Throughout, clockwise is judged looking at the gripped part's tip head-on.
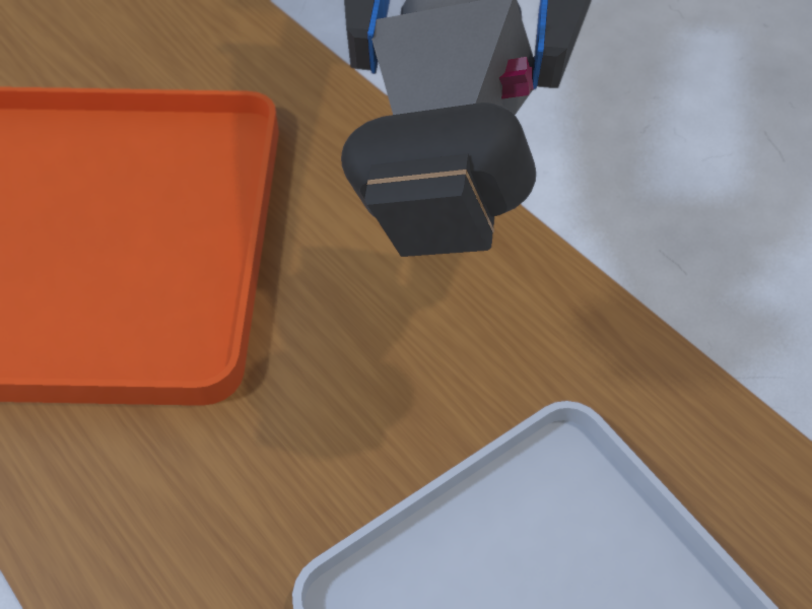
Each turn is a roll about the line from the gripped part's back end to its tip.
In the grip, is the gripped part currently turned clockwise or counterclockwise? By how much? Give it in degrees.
counterclockwise, 19 degrees

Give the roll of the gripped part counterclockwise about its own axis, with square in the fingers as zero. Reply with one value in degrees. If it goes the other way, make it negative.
19

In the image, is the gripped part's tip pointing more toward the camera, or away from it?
toward
